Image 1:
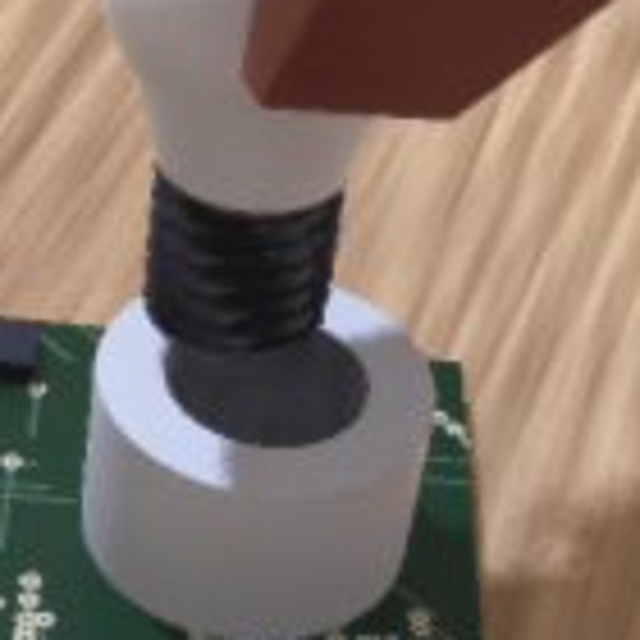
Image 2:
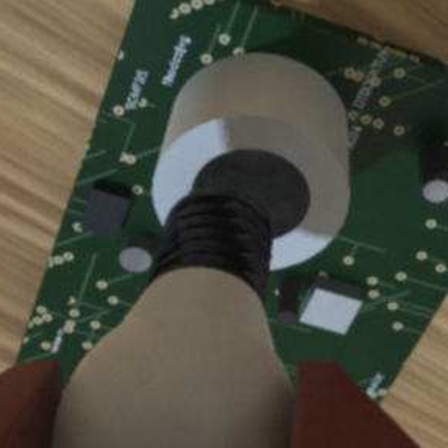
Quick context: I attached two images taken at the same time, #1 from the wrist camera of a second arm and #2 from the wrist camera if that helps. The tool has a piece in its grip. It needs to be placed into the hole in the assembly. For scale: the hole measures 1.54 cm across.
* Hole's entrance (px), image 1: [266, 377]
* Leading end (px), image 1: [234, 309]
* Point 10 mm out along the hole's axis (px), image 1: [283, 272]
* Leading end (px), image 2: [220, 227]
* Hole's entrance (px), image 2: [251, 197]
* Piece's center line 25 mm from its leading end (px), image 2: [185, 397]
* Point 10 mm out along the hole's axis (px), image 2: [244, 251]
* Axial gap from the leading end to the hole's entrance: 3.9 mm
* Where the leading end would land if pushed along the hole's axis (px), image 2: [223, 207]
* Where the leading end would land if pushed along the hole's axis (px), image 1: [228, 349]
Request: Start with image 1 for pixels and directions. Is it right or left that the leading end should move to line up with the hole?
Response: Right
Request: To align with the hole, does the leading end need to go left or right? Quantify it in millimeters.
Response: Right, 3.2 mm
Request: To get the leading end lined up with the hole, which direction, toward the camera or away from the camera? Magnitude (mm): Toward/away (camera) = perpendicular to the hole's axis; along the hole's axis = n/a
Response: Toward, 2.5 mm
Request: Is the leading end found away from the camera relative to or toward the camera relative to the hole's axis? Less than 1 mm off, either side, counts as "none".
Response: Away
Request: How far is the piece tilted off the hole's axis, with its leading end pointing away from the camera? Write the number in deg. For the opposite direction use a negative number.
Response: -1
